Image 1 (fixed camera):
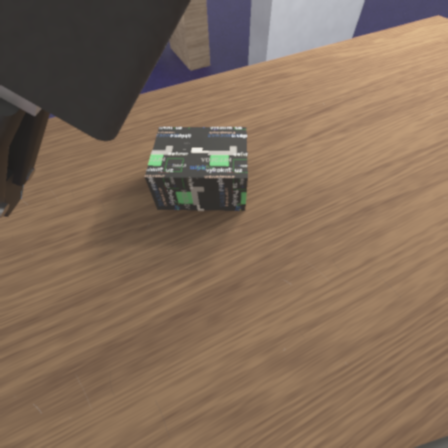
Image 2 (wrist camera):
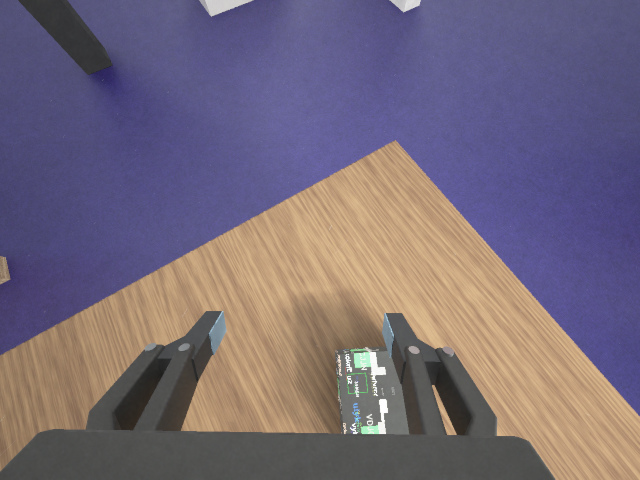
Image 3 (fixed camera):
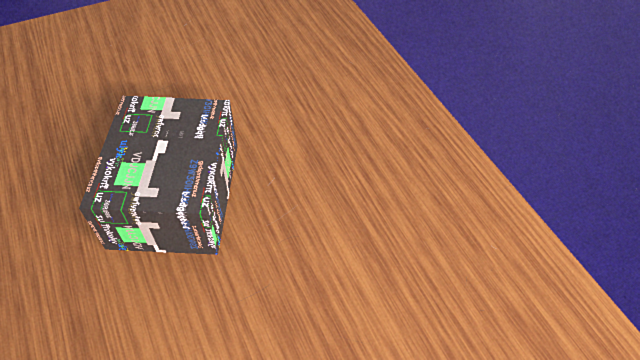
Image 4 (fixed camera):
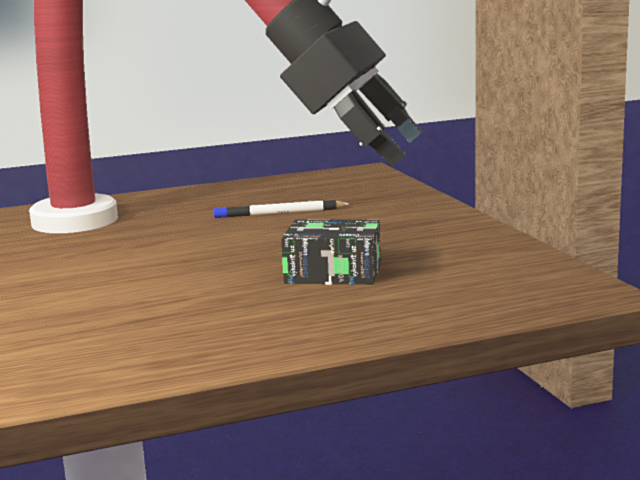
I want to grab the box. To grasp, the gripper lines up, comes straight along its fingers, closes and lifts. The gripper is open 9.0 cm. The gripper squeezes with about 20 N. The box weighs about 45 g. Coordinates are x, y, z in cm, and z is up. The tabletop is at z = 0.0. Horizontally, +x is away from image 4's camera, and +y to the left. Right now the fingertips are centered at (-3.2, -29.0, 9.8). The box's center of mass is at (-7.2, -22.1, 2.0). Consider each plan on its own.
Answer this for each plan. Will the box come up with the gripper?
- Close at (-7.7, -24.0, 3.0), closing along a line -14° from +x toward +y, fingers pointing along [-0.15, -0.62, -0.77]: Yes
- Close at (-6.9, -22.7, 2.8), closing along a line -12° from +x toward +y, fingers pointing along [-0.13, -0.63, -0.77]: Yes
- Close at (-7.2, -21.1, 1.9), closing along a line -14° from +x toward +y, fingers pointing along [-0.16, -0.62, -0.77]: Yes
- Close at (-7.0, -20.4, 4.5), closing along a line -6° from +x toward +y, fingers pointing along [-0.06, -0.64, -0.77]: No
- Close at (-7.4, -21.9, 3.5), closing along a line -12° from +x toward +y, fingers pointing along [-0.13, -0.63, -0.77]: Yes
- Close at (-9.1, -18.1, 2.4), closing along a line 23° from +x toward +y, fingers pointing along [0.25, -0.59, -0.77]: No
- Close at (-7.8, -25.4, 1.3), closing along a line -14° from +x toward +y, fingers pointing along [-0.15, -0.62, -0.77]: Yes
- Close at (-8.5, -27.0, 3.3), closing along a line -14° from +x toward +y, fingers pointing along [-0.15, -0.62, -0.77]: No
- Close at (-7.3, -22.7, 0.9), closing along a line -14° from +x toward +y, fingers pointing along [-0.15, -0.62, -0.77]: Yes
